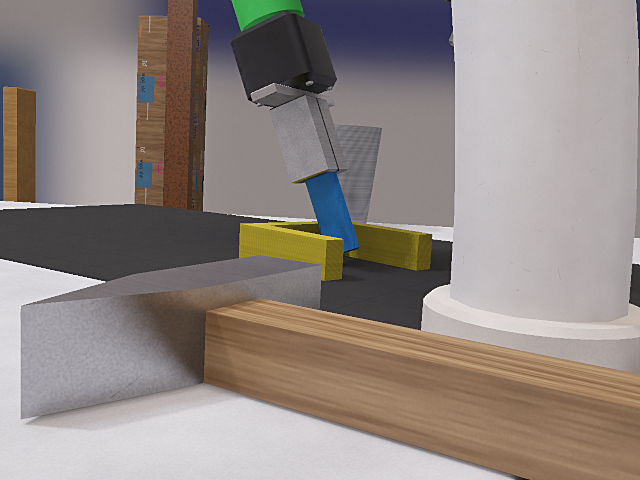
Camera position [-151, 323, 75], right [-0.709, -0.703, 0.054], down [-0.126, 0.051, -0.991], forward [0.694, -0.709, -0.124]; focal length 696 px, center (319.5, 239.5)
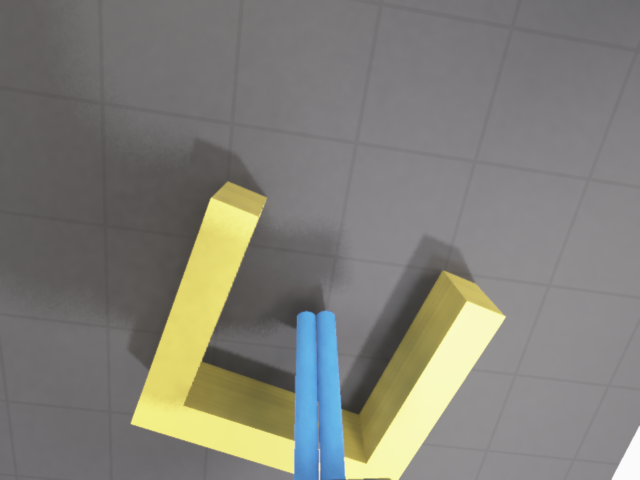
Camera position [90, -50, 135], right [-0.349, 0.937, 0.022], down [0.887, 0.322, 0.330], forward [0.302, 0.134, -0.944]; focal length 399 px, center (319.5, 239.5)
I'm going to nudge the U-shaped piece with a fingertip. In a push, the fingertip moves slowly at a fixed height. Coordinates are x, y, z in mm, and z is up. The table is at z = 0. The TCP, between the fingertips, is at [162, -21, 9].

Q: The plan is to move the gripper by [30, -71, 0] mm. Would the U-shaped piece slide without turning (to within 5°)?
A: No

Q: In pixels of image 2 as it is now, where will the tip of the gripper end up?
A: [103, 337]
